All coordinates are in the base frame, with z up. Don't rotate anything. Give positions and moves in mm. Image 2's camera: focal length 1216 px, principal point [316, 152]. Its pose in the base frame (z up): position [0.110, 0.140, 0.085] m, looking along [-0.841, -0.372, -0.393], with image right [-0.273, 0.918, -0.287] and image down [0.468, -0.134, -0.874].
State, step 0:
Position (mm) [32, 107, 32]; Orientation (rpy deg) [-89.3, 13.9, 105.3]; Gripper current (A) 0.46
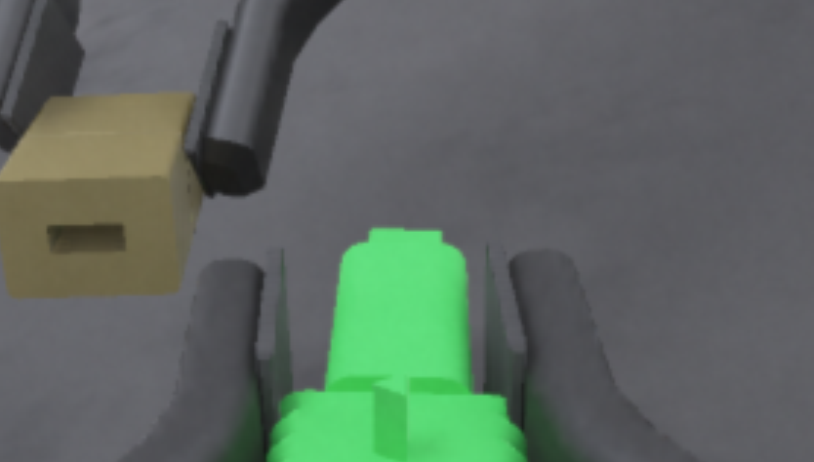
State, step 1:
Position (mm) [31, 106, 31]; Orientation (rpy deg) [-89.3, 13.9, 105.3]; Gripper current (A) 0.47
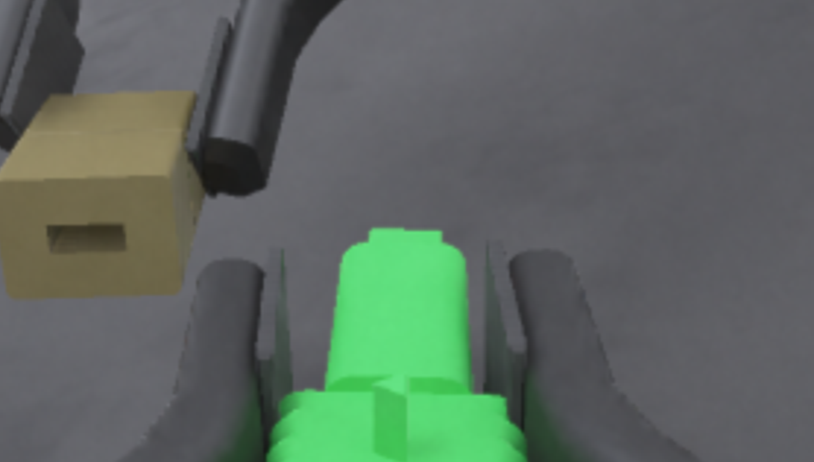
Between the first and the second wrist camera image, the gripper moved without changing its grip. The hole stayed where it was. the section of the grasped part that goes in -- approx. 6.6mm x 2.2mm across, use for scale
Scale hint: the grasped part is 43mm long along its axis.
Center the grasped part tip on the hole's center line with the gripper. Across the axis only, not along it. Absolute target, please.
[39, 78, 39]
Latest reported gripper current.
0.47 A
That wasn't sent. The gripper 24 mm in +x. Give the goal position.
[55, 106, 31]
